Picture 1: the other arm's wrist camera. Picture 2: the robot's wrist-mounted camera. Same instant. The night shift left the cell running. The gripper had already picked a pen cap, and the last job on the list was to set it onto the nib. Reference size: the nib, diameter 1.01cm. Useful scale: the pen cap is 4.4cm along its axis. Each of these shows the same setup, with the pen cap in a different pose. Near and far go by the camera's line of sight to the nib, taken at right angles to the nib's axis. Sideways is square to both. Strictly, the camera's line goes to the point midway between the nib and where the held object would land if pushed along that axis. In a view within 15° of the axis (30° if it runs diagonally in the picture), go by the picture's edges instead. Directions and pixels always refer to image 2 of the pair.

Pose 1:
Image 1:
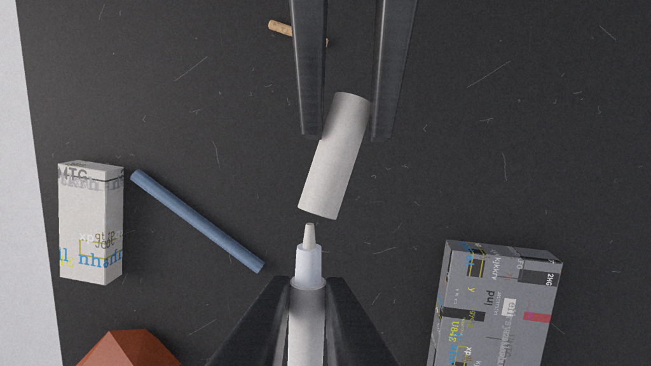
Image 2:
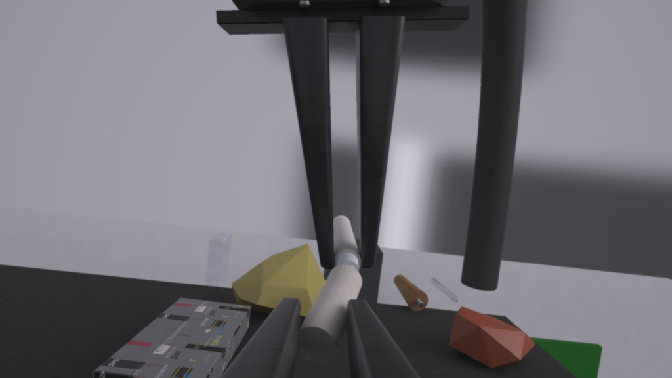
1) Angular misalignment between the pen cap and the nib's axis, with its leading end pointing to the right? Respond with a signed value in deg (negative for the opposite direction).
18
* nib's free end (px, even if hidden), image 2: [350, 276]
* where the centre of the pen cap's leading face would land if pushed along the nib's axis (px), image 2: [345, 276]
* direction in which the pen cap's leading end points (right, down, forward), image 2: [0.26, -0.29, 0.92]

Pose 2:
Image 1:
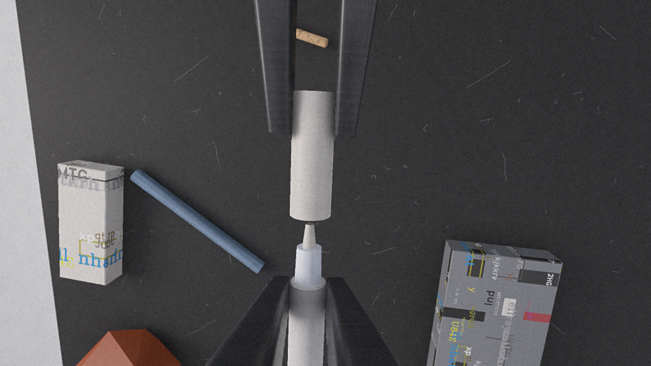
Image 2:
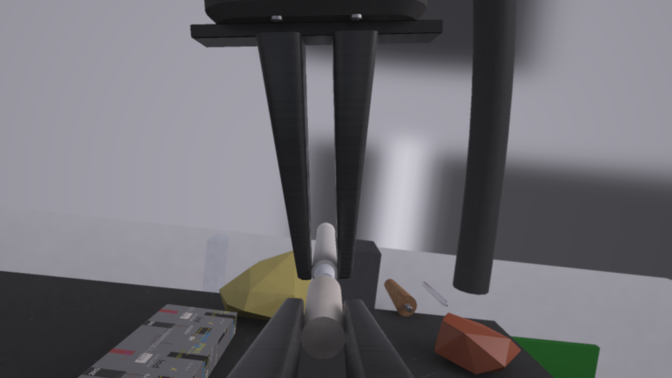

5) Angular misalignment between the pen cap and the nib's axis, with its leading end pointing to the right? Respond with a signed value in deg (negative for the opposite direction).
0
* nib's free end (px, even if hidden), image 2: [324, 288]
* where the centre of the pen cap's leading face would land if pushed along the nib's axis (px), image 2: [324, 288]
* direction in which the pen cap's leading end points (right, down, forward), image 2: [-0.02, -0.09, 1.00]

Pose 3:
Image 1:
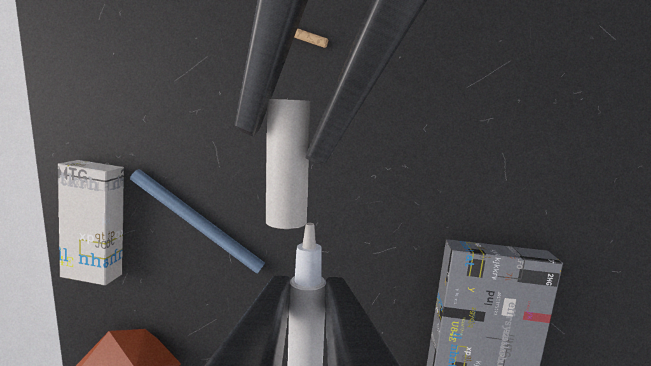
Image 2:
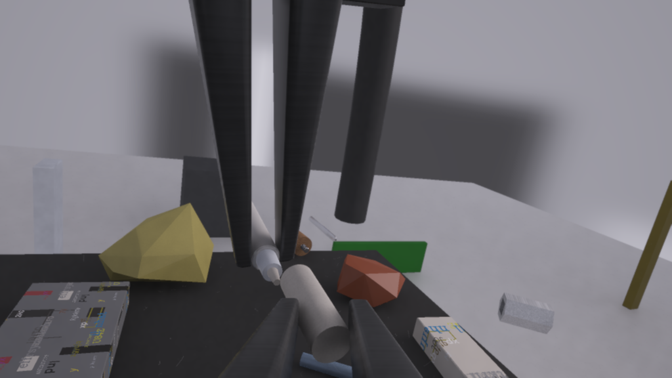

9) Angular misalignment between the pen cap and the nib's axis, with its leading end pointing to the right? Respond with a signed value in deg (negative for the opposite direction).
0
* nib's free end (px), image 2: [277, 282]
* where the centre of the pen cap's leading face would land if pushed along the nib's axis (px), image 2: [296, 279]
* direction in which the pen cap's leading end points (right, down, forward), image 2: [-0.37, -0.30, 0.88]

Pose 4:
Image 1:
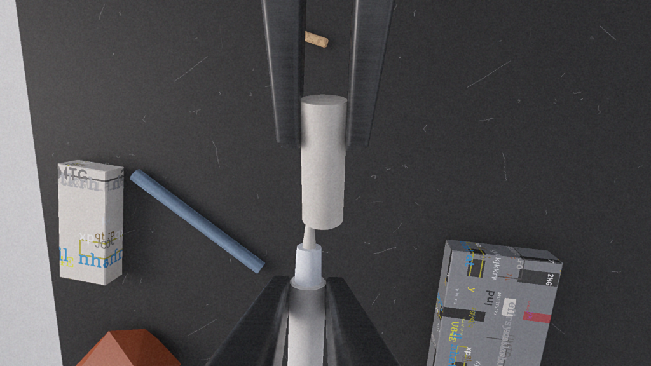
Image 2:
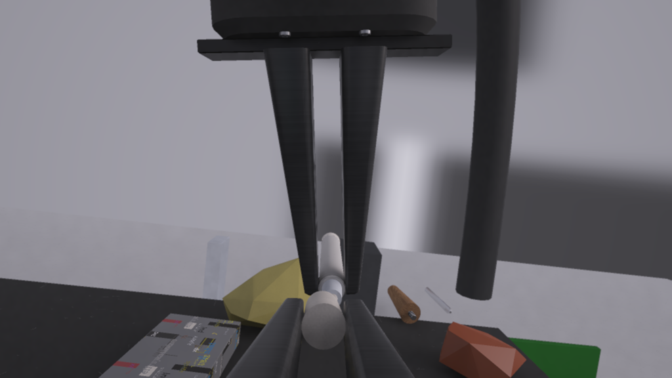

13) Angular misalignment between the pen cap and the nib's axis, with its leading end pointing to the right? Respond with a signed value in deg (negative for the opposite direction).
-2
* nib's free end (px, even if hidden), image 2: [332, 306]
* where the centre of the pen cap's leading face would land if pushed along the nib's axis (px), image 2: [322, 306]
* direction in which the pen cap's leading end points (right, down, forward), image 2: [-0.05, 0.16, 0.99]

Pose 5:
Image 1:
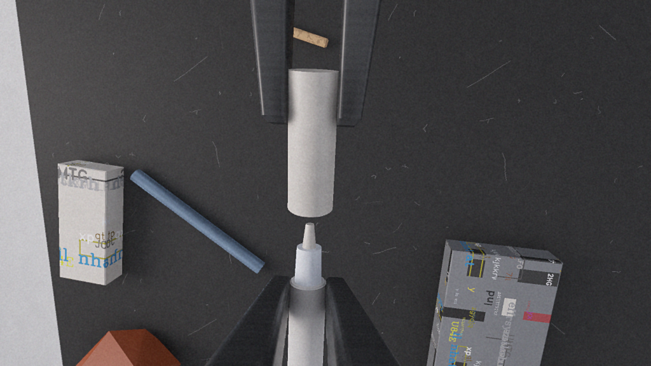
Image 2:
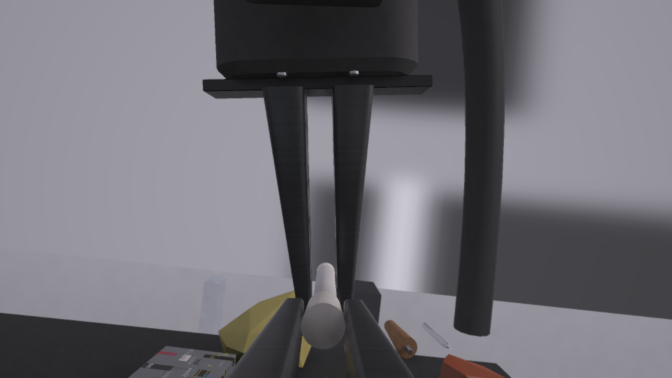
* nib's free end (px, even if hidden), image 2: [324, 327]
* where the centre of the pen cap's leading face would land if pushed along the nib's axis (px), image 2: [324, 302]
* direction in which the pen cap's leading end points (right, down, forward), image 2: [-0.03, 0.17, 0.99]

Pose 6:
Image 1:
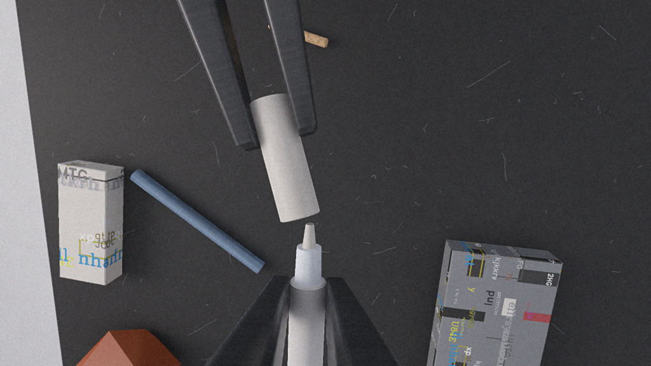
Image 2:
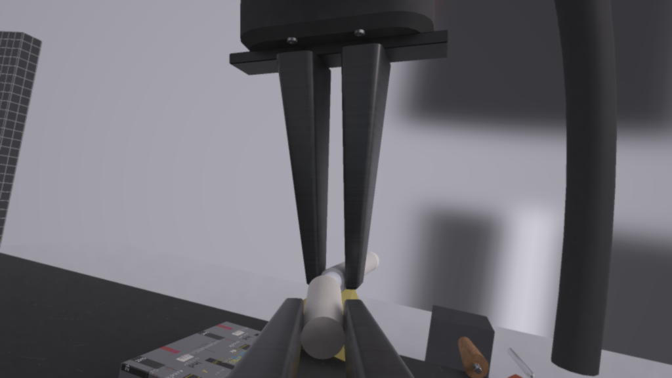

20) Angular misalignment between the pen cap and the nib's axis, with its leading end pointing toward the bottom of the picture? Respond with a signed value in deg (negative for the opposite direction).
-17
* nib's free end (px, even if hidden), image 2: [318, 288]
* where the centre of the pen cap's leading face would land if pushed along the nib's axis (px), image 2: [325, 290]
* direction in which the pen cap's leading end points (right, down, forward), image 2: [-0.02, -0.09, 1.00]
